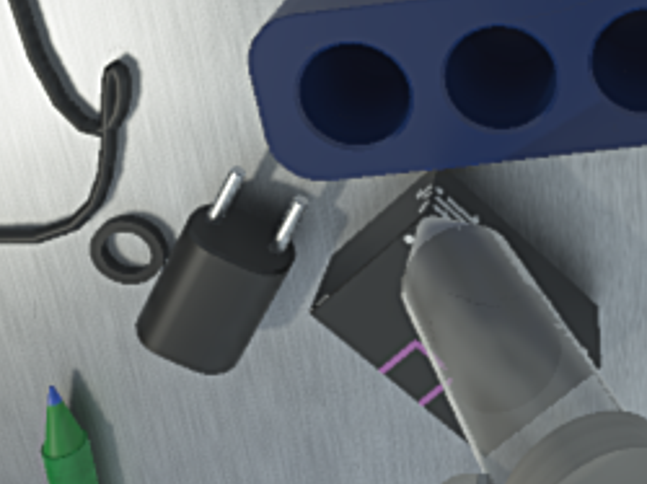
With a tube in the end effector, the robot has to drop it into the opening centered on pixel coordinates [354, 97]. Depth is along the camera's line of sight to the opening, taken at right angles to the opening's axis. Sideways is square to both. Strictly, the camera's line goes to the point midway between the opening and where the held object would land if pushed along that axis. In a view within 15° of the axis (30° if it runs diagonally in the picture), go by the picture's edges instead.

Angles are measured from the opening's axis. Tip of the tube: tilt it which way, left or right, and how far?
21° to the right

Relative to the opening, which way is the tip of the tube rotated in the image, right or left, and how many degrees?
Left, 21 degrees

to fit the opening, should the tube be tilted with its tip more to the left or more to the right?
right

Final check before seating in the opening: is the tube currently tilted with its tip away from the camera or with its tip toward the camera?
It is tilted with its tip 11° away from the camera.

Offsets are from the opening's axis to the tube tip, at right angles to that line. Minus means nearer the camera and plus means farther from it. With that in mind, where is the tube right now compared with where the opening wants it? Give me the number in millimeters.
+17.1 mm

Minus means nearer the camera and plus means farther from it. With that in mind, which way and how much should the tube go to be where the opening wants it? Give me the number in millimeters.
-17.1 mm

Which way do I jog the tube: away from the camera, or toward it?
toward

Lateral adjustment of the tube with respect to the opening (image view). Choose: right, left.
Left
